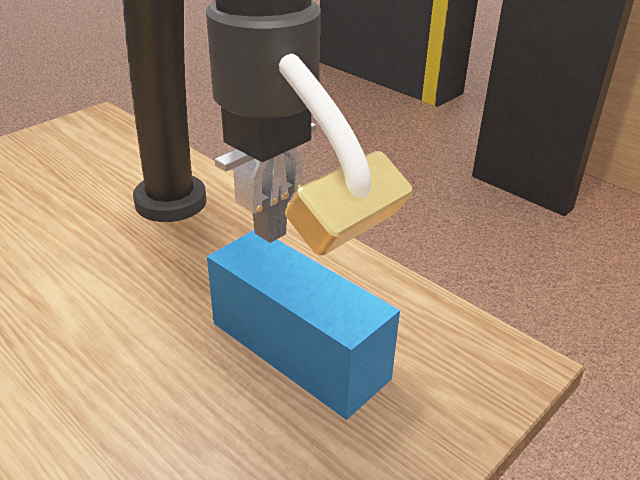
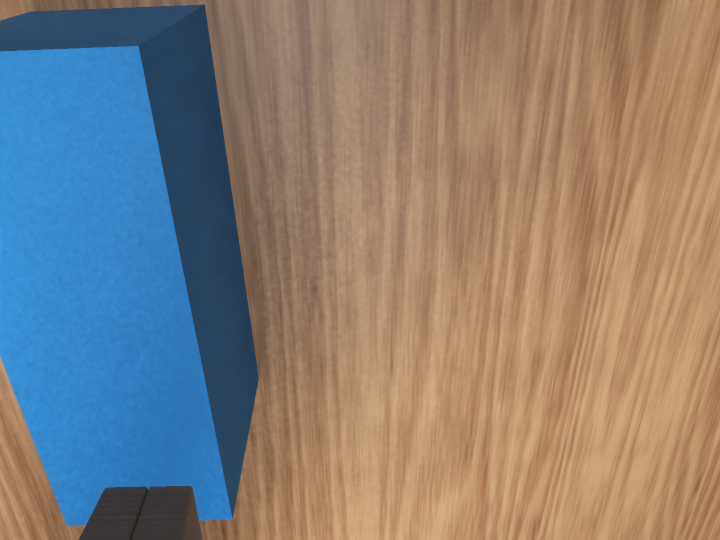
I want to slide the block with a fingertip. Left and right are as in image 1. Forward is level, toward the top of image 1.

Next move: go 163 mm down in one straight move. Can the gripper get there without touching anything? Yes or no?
No
